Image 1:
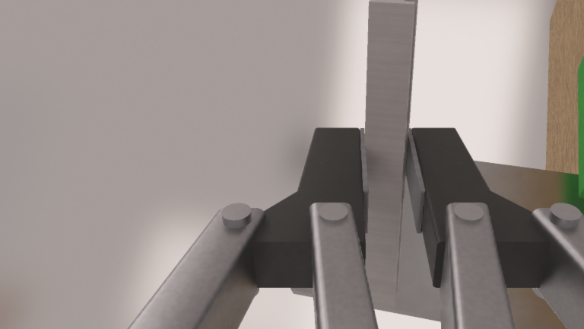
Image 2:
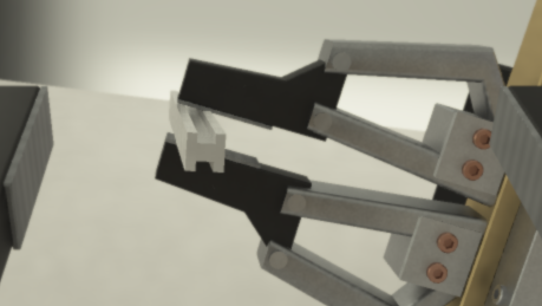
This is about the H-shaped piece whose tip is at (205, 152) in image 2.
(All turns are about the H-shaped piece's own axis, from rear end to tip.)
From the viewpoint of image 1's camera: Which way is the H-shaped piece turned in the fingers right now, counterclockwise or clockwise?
clockwise
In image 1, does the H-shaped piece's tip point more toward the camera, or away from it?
away
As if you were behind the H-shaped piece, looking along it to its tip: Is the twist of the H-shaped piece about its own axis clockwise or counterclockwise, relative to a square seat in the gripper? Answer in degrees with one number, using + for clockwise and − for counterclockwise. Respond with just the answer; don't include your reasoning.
12.9
